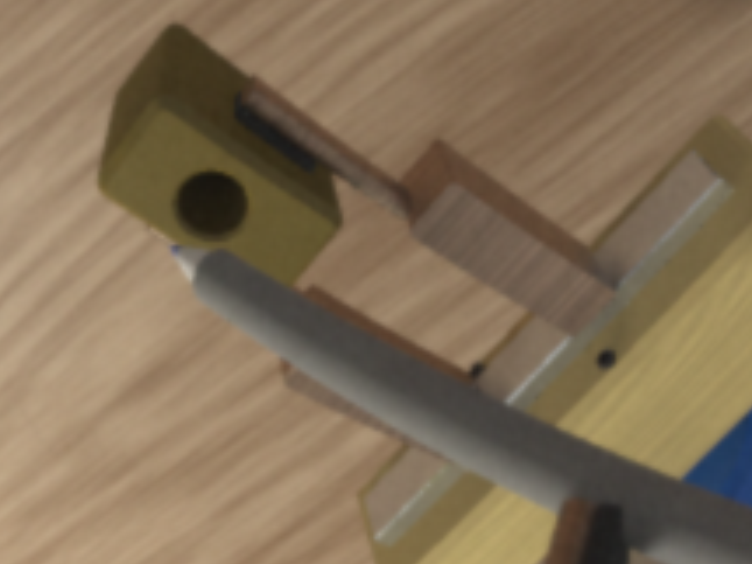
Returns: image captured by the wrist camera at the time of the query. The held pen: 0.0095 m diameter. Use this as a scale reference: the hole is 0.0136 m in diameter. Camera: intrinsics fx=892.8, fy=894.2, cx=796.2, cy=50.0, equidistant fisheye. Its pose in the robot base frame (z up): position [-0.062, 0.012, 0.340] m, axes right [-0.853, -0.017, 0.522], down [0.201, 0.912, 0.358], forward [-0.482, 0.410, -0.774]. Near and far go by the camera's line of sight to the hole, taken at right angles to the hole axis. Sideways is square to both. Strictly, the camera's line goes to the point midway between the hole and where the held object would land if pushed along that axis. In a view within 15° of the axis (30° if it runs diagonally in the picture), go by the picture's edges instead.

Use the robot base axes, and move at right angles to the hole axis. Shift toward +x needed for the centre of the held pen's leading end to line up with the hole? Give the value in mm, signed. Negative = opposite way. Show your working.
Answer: Move to the right ≈ 7.4 mm, along [-0.95, 0.32, -0.04]
Move further from the camera ≈ -1.4 mm, along [0.32, 0.95, -0.03]
x: 7.4 × -0.95 + -1.4 × 0.32 = -7.5 mm
So: -7.5
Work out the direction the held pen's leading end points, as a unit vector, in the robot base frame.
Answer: [0.58, -0.02, -0.81]
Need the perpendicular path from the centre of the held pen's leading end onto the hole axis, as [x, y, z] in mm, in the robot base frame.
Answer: [-7.5, 1.1, -0.2]
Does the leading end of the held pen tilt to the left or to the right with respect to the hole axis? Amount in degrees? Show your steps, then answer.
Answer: Leading end at (172, 247)
50 mm back along its center line: (363, 369)
If it were straight, that would be at (178, 473)
The difference has a component of 195.4 px to the right
At about 7.41 px/mm, that's 195.4 / 7.41 = 26.4 mm
Its tail end leans asin(26.4 / 50) = 32° that way, so its leading end points to the left
So: left, 32°
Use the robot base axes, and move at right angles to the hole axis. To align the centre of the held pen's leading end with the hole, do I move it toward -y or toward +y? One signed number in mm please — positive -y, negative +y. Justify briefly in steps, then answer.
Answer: Move to the right ≈ 7.4 mm, along [-0.95, 0.32, -0.04]
Move further from the camera ≈ -1.4 mm, along [0.32, 0.95, -0.03]
y: 7.4 × 0.32 + -1.4 × 0.95 = 1.0 mm
So: -1.0
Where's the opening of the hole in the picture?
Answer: (213, 206)
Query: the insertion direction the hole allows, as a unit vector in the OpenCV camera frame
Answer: [-0.54, -0.39, 0.74]
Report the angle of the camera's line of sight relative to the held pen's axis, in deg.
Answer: 37°
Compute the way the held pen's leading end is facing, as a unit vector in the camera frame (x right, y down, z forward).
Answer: [-0.92, -0.19, 0.34]
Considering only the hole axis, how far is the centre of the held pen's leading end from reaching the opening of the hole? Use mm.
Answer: 11.2 mm
